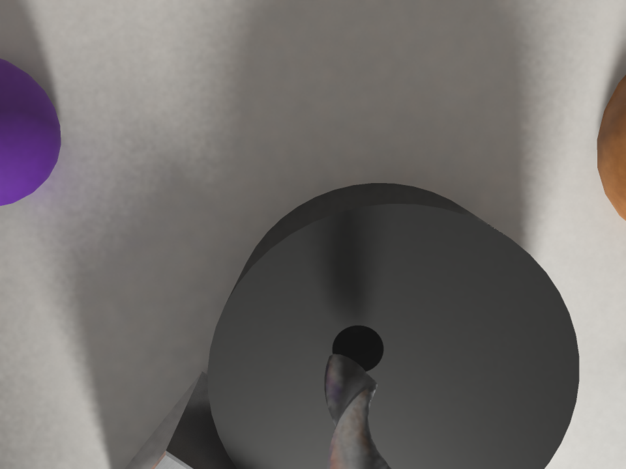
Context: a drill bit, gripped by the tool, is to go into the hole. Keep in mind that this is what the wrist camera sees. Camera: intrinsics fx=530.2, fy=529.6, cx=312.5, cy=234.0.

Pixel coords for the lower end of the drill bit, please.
[348, 370]
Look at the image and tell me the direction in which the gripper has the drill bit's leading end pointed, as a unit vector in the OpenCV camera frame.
[0.01, -0.25, 0.97]
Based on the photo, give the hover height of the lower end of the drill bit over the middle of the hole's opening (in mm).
7 mm
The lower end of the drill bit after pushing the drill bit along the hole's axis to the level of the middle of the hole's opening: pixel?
[347, 358]
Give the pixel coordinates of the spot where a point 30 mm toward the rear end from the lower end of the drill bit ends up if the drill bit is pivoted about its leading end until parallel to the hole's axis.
[357, 445]
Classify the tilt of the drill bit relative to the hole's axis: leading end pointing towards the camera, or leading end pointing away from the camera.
towards
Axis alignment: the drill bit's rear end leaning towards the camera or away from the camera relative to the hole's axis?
away
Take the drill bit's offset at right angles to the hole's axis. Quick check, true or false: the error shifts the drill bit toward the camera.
False
